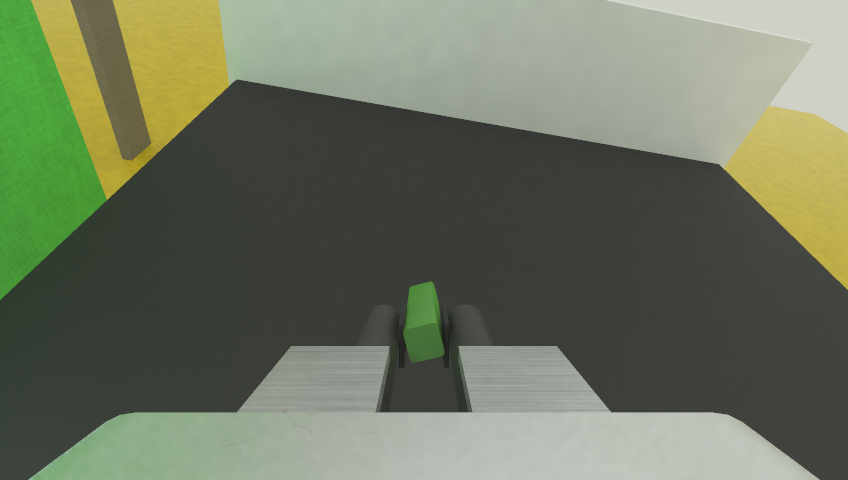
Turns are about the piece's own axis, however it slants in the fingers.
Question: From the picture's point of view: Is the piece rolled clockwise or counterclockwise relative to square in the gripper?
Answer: Counterclockwise
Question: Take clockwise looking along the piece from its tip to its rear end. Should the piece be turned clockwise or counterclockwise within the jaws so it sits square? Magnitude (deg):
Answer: Counterclockwise, 14°
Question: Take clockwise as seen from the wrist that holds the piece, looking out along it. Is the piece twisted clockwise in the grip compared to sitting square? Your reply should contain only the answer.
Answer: No
